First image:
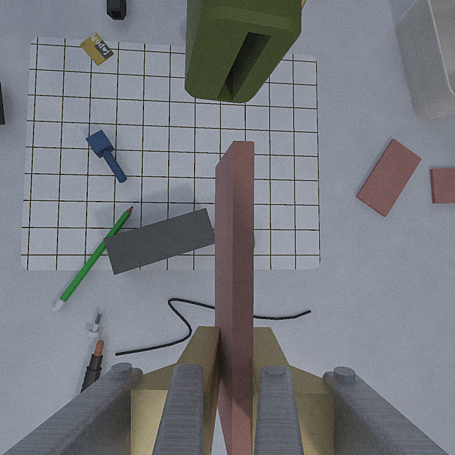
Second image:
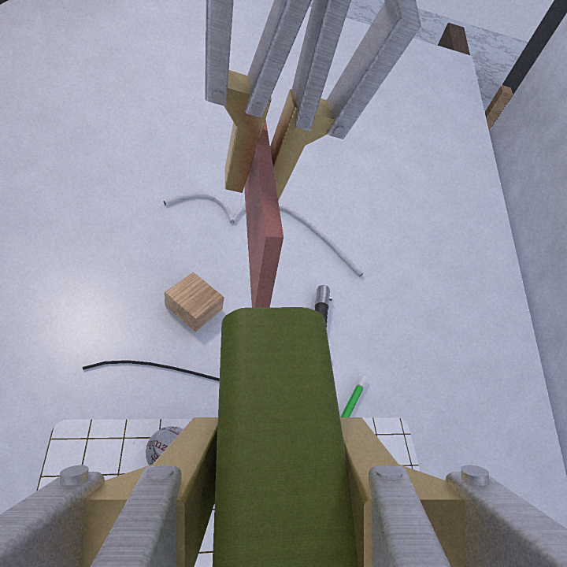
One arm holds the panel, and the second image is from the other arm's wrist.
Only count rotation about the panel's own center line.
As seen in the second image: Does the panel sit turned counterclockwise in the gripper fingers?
Yes
